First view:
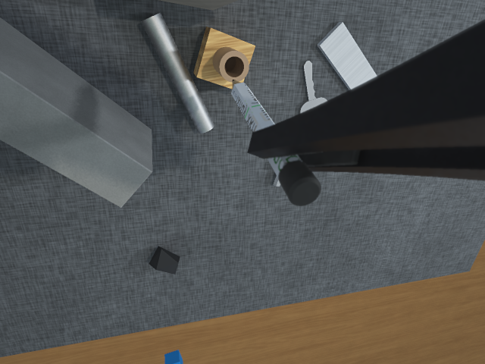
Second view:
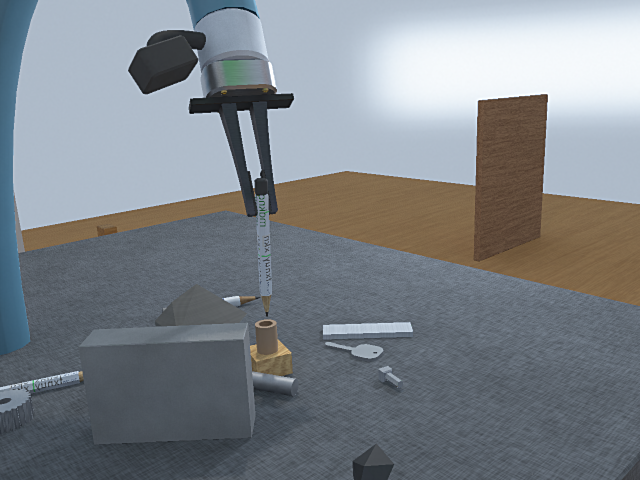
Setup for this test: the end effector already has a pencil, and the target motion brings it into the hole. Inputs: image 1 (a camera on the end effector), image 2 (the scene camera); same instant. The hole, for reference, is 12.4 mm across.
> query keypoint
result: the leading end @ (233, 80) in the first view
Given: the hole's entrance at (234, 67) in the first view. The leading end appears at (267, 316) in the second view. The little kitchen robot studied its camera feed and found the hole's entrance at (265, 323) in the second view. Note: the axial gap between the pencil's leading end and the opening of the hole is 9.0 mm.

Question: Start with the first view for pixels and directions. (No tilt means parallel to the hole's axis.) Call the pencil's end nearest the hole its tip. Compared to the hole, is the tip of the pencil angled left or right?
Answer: Right.

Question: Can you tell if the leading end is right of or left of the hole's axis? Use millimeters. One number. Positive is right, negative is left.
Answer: -3

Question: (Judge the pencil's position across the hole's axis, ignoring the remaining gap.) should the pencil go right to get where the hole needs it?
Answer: yes
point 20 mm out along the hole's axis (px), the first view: (242, 72)

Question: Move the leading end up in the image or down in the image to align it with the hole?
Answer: up

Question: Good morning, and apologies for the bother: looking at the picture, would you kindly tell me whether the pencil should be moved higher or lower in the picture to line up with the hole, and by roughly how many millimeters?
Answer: Higher, by 6 mm
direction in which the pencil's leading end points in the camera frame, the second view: [0.01, 0.94, 0.35]
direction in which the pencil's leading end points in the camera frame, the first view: [-0.22, -0.54, 0.81]
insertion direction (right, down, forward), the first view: [-0.27, -0.46, 0.85]
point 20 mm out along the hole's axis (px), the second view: (264, 302)
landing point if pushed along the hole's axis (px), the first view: (230, 77)

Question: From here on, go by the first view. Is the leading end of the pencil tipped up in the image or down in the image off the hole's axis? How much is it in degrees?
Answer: up, 5°
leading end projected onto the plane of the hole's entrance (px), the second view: (267, 326)
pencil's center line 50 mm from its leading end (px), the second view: (264, 262)
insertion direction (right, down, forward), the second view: [0.04, 0.96, 0.26]

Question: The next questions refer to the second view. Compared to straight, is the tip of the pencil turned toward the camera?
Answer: No
